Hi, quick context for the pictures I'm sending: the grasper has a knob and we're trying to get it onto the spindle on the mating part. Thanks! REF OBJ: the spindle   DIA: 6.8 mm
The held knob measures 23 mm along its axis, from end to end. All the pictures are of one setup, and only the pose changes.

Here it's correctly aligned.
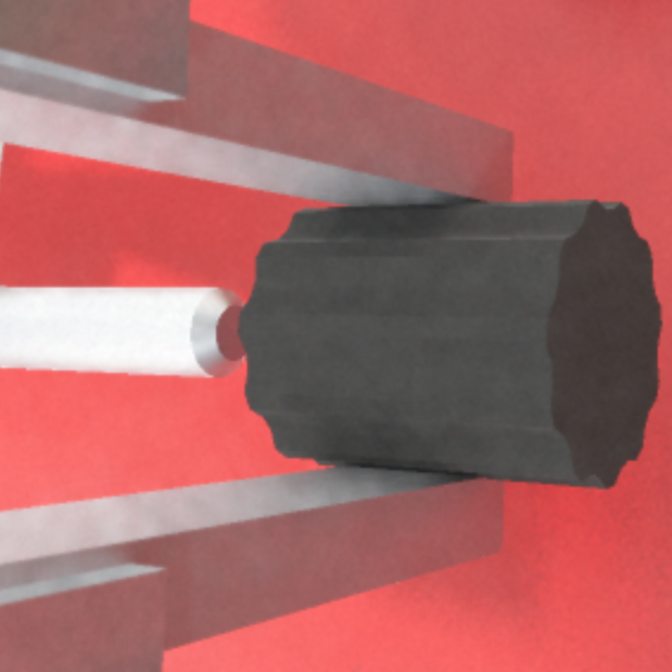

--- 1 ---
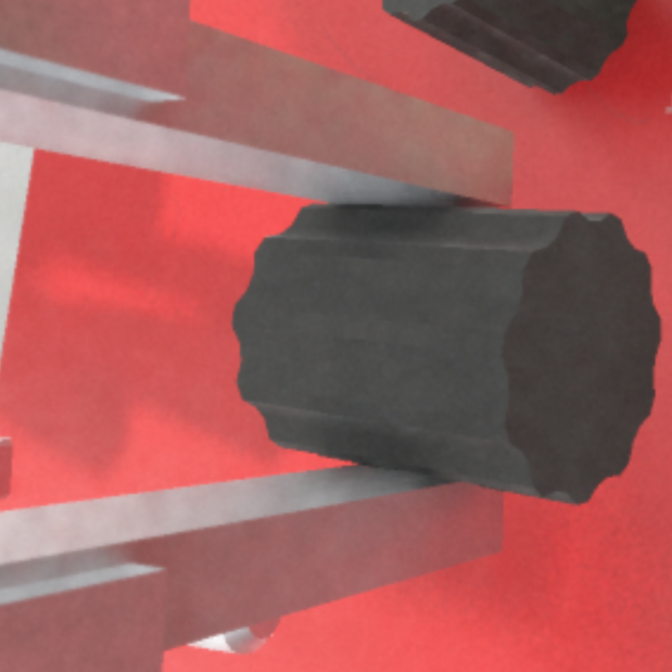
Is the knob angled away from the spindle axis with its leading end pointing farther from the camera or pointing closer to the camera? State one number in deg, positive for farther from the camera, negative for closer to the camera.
7
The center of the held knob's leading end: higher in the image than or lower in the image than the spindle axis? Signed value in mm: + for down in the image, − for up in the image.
-20.5
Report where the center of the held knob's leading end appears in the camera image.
(329, 328)
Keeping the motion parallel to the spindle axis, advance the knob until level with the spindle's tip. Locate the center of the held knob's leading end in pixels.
(291, 327)
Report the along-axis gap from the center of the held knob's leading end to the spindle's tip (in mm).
3.5 mm

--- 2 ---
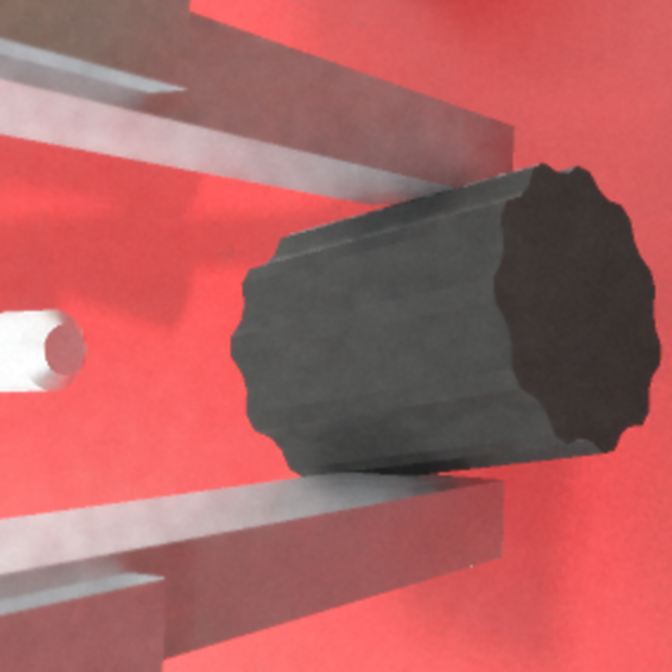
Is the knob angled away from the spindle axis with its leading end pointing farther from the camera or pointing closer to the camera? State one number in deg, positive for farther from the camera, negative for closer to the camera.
6
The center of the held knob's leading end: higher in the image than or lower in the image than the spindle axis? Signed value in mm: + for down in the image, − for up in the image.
1.2
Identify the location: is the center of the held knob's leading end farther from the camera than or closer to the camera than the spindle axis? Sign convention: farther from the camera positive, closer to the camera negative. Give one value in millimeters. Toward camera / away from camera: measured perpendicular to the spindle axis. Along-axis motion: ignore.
0.8
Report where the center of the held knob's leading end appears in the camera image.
(330, 355)
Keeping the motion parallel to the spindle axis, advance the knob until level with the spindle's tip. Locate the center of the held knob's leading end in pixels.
(72, 363)
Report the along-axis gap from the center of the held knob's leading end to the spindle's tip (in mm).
27.4 mm

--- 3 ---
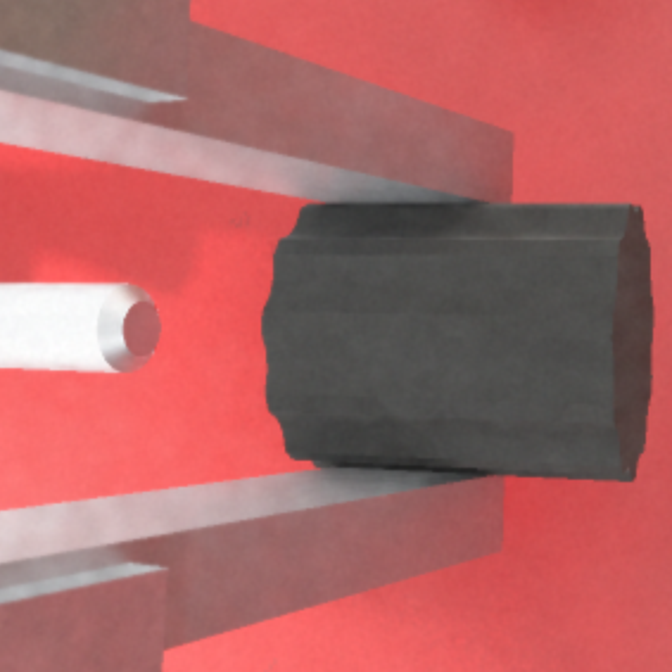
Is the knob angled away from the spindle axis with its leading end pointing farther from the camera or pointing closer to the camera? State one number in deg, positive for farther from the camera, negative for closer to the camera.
-11
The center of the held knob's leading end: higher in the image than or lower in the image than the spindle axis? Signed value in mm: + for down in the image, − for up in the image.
0.0
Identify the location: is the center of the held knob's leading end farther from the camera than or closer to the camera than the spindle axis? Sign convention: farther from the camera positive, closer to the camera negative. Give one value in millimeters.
-0.1
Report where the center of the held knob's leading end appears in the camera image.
(319, 333)
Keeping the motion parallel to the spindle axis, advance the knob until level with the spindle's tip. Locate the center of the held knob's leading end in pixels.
(141, 329)
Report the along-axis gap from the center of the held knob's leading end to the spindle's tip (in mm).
16.0 mm

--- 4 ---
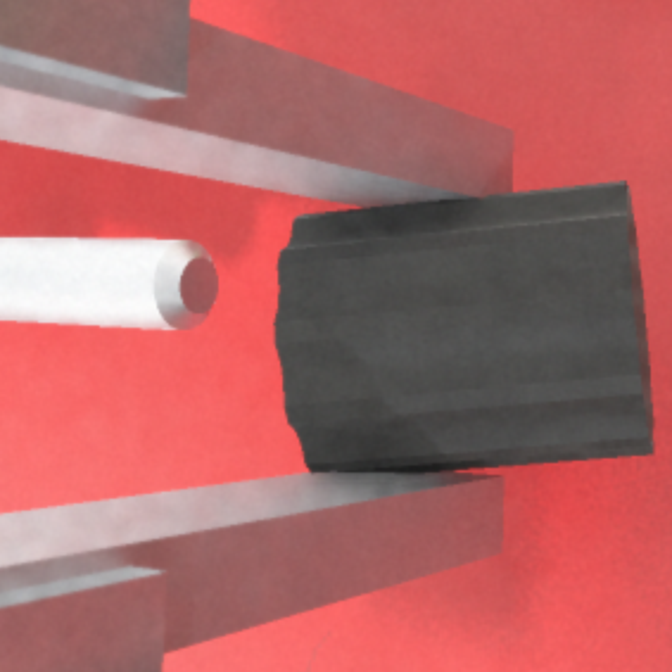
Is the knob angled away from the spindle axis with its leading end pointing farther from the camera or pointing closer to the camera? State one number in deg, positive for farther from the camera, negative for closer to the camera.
-19
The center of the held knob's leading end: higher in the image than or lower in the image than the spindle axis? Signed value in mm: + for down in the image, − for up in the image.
3.9
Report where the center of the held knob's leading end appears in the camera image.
(319, 346)
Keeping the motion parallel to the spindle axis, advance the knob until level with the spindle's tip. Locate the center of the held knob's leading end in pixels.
(196, 338)
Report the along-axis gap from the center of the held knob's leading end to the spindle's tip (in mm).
11.1 mm

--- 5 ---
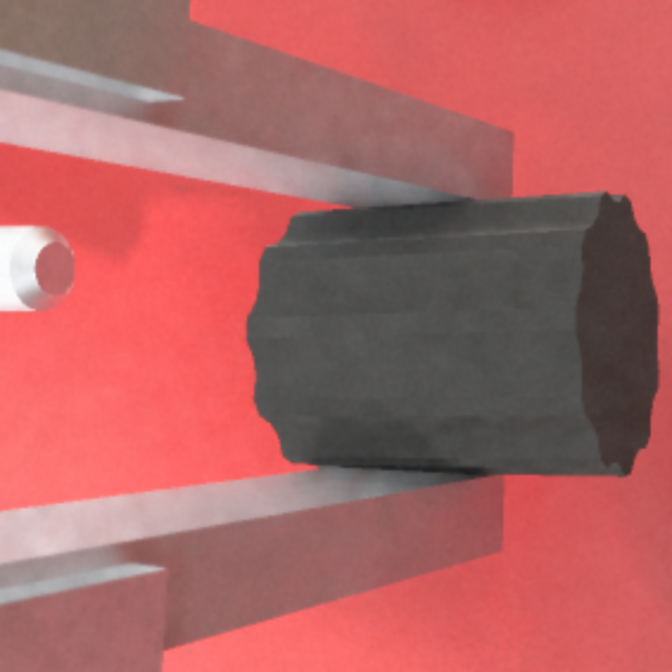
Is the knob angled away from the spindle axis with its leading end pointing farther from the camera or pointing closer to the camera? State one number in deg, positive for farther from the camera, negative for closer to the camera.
-3
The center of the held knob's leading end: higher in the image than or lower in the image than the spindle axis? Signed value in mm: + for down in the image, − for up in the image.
5.1
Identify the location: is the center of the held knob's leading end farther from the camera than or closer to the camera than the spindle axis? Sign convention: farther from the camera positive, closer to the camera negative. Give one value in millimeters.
0.7
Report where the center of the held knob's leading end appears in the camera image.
(320, 340)
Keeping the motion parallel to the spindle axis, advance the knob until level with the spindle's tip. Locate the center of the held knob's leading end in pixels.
(60, 333)
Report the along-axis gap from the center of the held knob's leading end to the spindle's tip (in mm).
24.6 mm

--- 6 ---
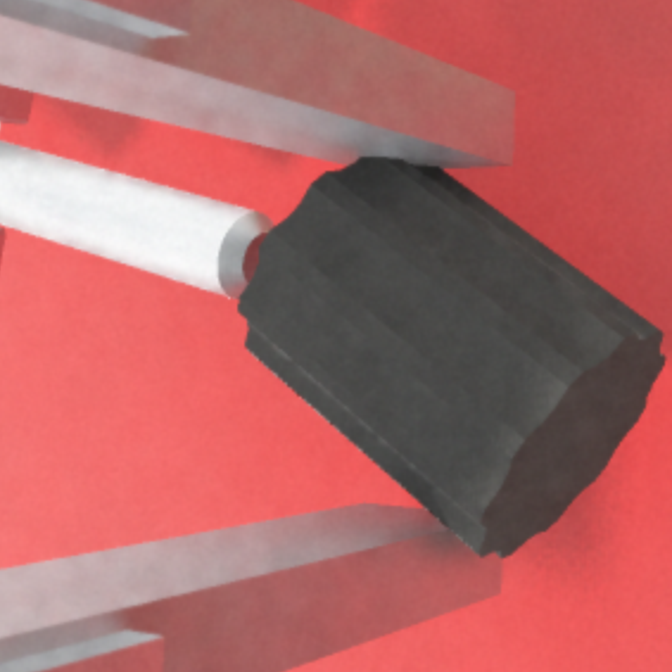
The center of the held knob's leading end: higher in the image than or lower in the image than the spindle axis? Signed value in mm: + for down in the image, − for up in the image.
-1.9
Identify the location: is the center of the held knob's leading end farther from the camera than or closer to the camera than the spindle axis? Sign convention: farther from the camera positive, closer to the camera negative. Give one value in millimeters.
-0.4
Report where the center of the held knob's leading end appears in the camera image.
(341, 256)
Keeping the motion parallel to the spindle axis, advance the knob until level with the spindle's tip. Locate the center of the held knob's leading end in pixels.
(266, 234)
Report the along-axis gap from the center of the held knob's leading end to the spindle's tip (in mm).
7.0 mm
